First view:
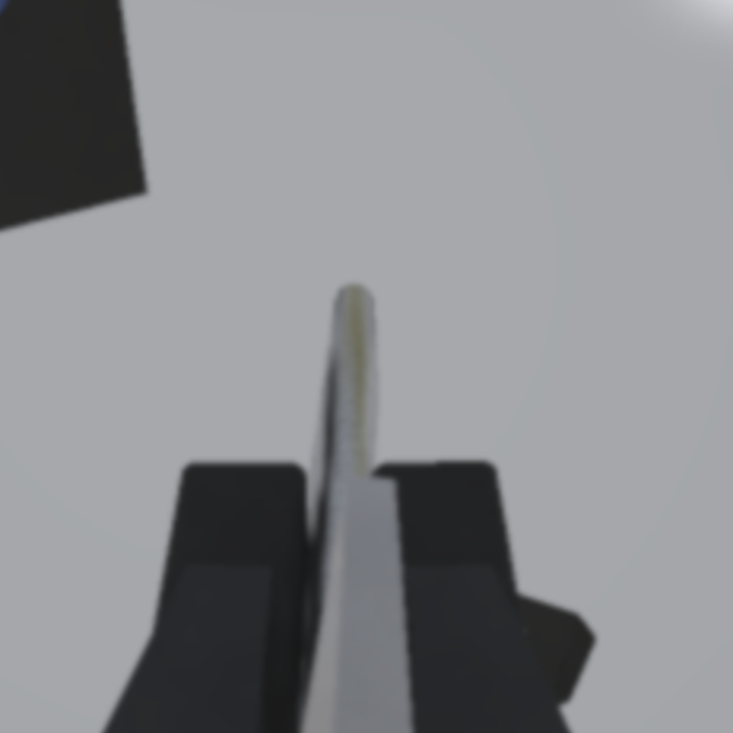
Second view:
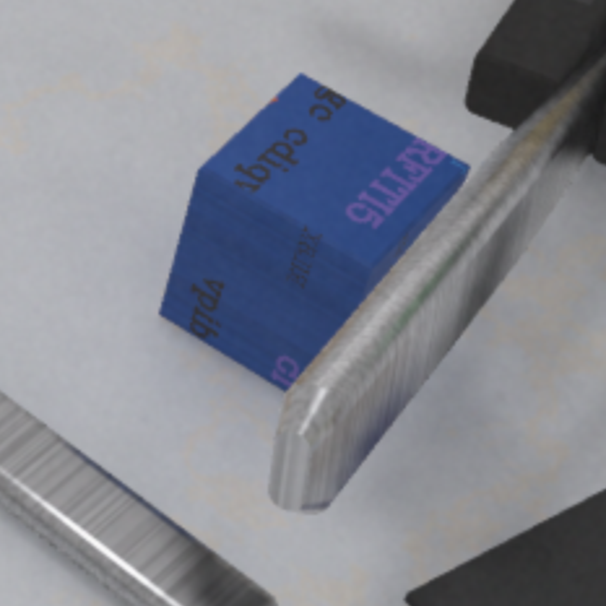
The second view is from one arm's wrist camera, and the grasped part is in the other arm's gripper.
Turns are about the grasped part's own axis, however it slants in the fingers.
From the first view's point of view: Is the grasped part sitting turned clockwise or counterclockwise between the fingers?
clockwise
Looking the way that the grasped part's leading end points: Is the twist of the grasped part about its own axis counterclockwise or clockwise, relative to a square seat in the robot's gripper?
clockwise
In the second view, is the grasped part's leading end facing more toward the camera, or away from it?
toward
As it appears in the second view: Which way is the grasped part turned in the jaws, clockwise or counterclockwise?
counterclockwise
